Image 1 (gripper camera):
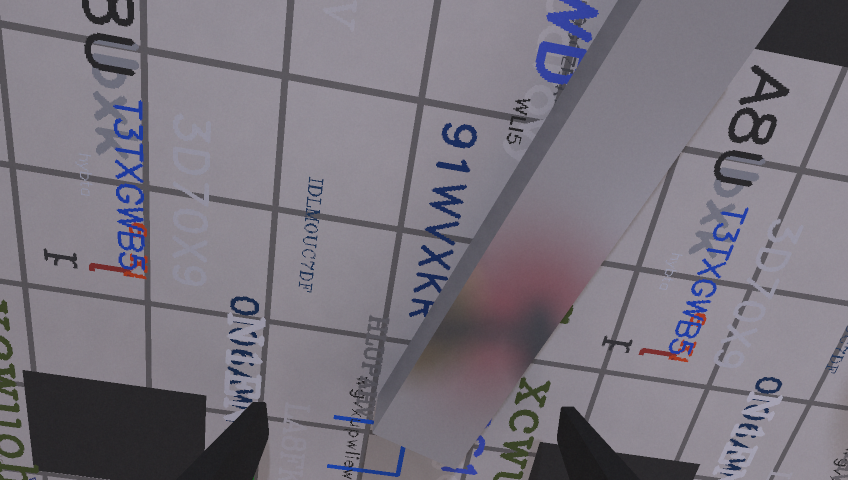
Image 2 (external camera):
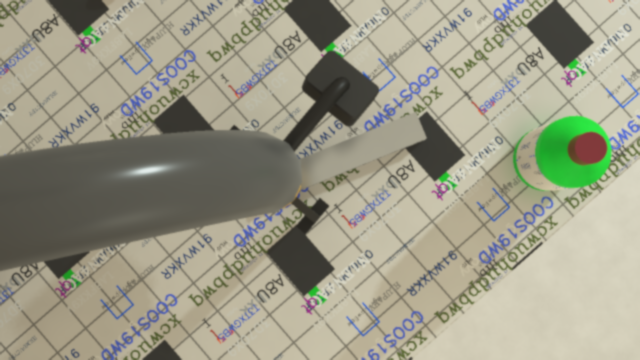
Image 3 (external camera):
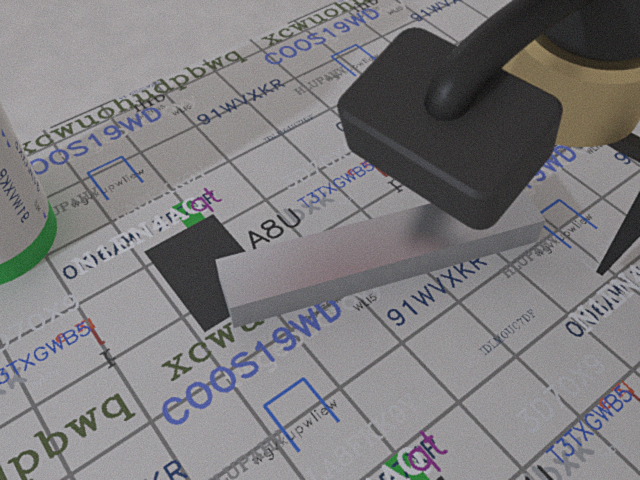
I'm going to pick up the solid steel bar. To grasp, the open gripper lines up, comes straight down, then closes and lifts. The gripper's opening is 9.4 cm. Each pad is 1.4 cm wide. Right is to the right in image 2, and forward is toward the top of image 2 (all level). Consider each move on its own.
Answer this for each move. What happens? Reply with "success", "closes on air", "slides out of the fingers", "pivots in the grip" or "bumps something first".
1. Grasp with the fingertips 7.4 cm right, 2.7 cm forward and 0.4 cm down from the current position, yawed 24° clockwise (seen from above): success
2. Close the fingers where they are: pivots in the grip
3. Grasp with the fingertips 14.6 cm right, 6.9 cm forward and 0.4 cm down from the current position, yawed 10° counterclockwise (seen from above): slides out of the fingers
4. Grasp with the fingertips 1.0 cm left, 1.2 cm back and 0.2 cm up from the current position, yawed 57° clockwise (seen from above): slides out of the fingers
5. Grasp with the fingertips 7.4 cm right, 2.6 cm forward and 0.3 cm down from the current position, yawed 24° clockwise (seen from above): success
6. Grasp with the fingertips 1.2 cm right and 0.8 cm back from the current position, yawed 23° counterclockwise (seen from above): slides out of the fingers
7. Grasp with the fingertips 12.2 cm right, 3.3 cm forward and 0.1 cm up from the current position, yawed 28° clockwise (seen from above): pivots in the grip
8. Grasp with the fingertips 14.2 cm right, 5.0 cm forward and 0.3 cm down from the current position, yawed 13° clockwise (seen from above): pivots in the grip
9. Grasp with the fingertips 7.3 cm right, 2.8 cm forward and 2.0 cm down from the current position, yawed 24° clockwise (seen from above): bumps something first
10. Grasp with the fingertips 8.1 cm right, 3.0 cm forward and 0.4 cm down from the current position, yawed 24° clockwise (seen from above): success
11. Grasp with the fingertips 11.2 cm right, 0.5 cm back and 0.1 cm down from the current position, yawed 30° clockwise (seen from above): bumps something first
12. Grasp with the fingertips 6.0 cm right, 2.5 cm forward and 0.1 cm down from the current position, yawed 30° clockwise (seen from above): success
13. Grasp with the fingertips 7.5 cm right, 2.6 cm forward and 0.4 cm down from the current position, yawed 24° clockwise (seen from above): success
